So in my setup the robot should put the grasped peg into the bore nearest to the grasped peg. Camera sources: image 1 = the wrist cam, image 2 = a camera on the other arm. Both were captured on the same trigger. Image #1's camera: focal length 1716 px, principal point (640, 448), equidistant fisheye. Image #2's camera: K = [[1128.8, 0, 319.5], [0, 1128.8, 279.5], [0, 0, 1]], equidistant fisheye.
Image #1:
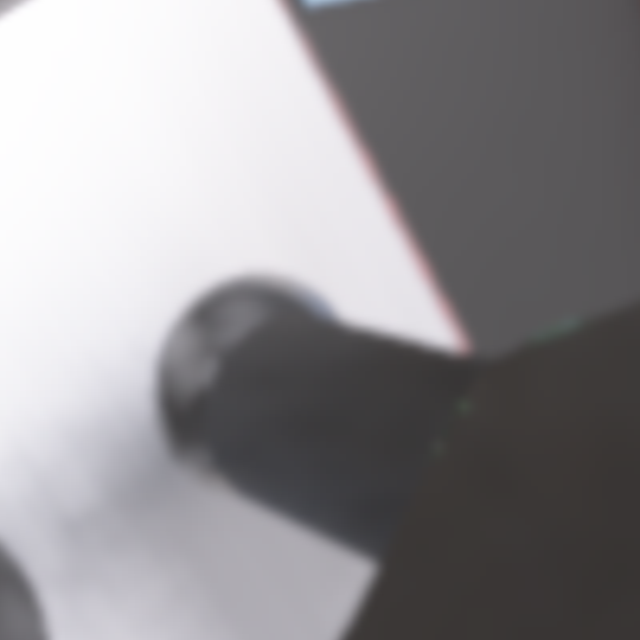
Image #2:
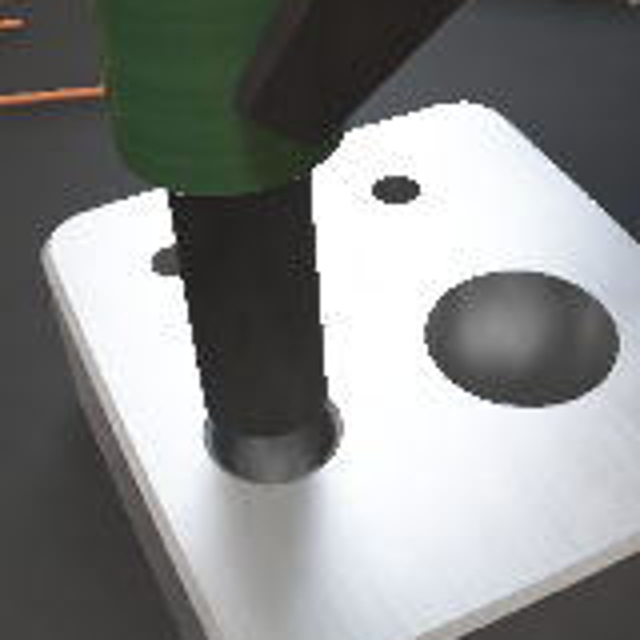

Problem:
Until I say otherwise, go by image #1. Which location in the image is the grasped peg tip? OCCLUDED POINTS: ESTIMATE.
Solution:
(285, 408)
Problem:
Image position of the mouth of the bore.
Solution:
(257, 385)
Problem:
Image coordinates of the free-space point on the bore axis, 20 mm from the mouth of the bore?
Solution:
(350, 413)
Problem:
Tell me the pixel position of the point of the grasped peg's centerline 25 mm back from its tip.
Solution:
(418, 457)
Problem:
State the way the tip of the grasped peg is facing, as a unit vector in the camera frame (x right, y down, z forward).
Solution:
[-0.62, -0.18, 0.77]
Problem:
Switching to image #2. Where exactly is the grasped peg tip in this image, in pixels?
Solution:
(266, 401)
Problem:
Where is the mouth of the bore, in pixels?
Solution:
(273, 429)
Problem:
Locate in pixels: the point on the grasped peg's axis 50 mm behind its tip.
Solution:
(231, 125)
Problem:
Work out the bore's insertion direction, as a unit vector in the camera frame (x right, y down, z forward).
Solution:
[0.04, 0.75, 0.66]
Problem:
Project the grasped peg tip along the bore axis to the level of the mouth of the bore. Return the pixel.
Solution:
(268, 420)
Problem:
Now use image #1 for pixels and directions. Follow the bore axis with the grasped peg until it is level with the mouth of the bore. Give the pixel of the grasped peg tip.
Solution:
(266, 402)
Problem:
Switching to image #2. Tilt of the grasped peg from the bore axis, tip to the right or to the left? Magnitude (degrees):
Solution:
Right, 1°
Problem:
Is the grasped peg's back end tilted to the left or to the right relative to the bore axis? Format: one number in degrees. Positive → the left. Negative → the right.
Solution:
+1
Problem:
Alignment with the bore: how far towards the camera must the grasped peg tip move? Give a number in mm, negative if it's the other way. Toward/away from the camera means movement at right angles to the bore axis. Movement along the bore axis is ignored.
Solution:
+2
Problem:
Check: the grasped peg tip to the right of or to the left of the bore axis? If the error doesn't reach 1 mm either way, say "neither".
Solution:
neither
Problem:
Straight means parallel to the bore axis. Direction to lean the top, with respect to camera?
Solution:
Toward the camera.
